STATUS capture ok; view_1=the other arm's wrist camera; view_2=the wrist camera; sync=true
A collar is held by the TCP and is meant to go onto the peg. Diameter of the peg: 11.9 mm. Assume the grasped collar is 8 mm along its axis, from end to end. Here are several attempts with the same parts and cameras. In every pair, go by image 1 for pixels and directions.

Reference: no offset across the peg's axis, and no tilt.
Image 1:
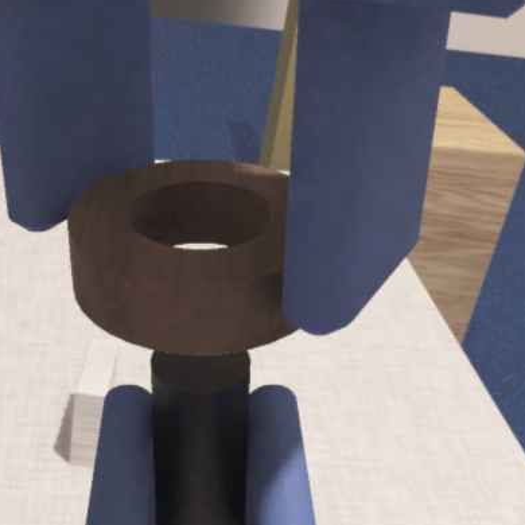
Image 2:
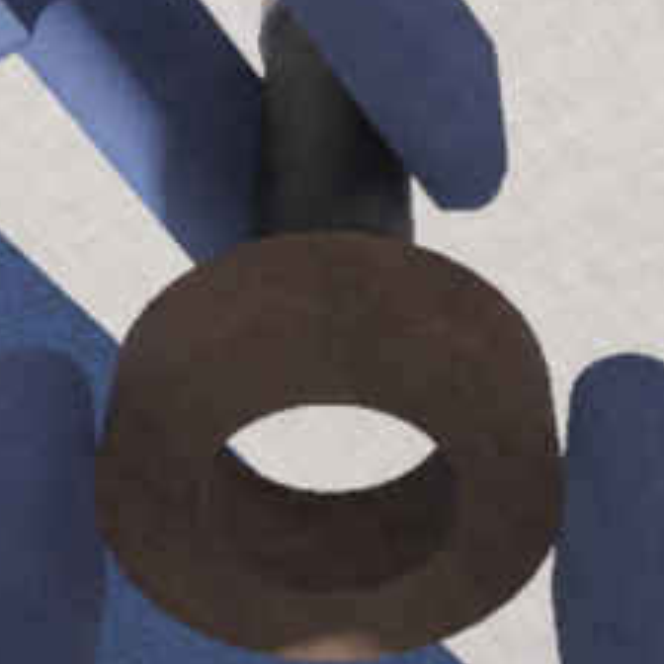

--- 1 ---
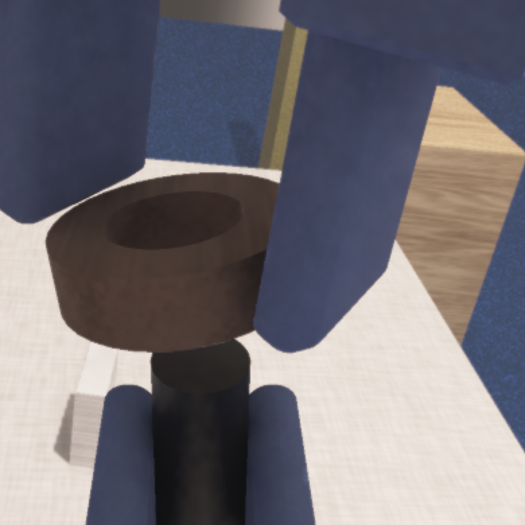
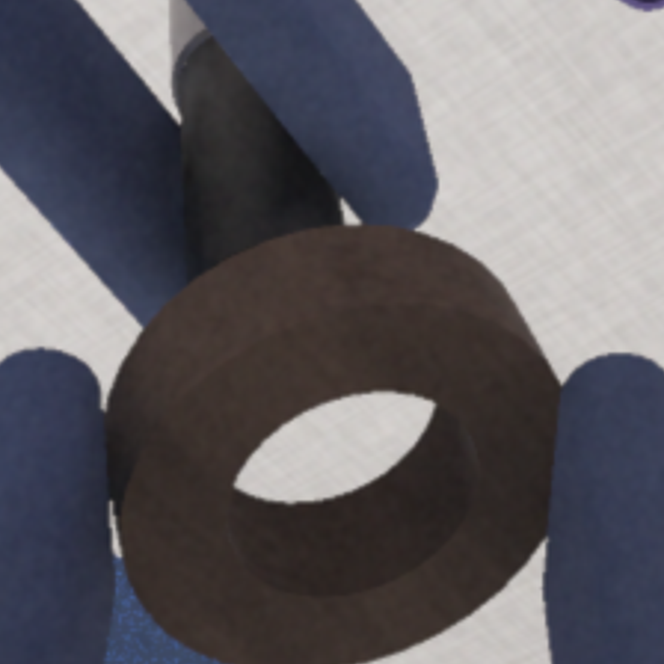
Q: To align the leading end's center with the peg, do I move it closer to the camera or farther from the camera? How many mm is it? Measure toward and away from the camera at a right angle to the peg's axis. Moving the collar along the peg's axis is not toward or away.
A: 1 mm closer

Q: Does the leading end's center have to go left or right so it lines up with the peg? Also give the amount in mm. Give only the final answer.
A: 2 mm right
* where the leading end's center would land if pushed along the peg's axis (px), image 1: [184, 353]

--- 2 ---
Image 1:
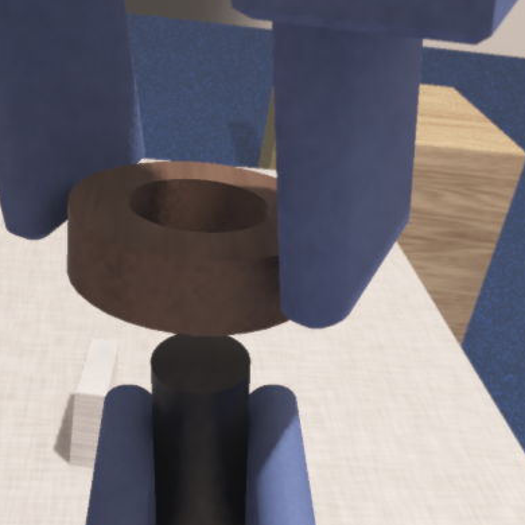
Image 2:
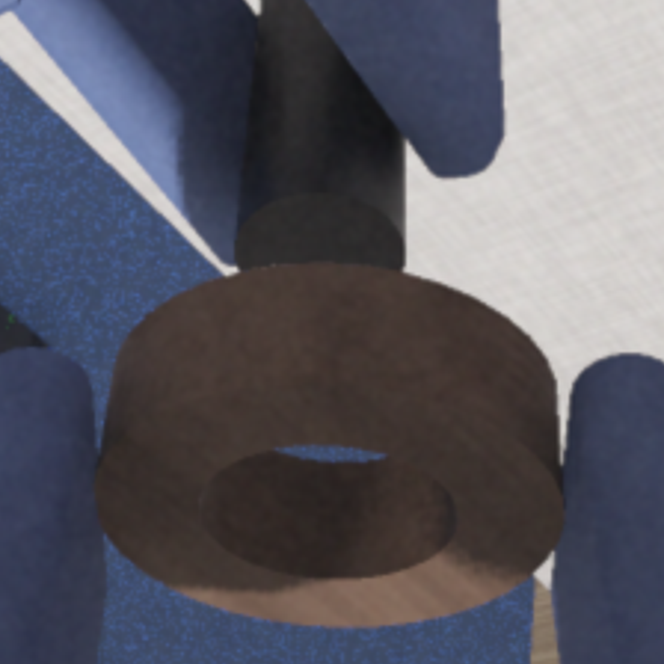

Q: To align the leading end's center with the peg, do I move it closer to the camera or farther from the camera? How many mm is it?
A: 1 mm closer

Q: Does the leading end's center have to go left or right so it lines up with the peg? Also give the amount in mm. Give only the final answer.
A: 1 mm right
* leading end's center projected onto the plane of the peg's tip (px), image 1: [193, 353]
